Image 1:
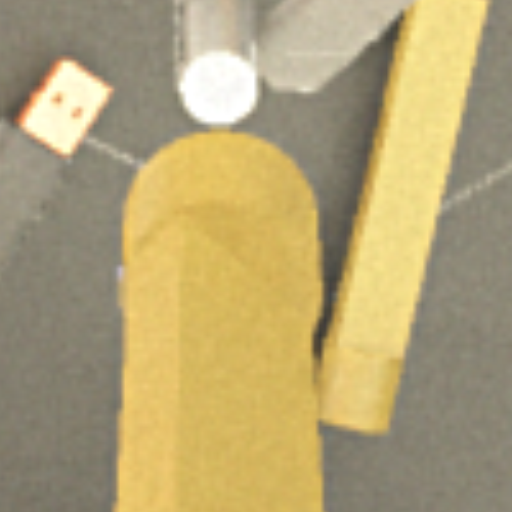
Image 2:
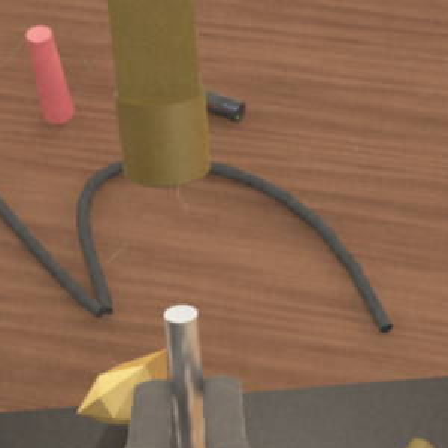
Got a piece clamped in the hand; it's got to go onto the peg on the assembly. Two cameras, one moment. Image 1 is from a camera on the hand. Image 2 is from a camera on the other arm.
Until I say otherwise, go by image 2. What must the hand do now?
It's lined up and straight, so guide it straight on.
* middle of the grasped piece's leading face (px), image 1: (220, 219)
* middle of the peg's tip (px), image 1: (219, 88)
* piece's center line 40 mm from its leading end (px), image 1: (222, 506)
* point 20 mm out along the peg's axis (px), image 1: (220, 194)
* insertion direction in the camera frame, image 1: [-0.05, -0.48, 0.87]
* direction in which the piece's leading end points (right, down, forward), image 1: [-0.05, -0.48, 0.87]
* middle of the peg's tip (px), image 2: (180, 313)
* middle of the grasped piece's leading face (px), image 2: (167, 170)
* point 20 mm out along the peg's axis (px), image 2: (169, 197)
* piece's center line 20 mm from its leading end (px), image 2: (153, 28)
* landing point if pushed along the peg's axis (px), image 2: (180, 313)
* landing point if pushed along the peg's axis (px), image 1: (219, 87)
